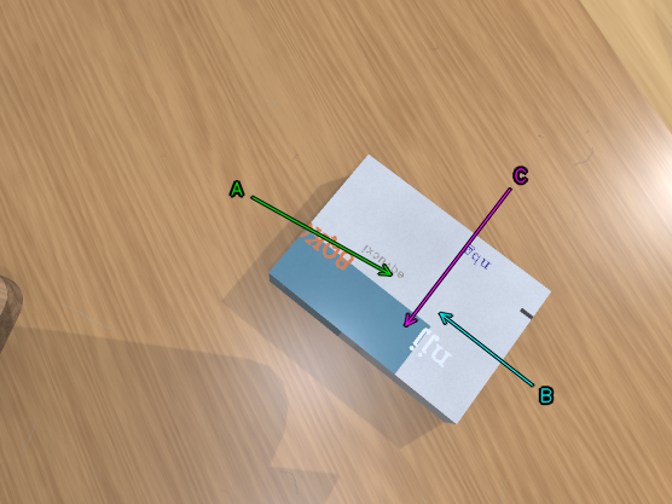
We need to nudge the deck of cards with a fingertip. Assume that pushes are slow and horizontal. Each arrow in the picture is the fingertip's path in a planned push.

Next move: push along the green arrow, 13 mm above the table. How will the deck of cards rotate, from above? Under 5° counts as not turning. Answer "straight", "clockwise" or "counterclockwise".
straight
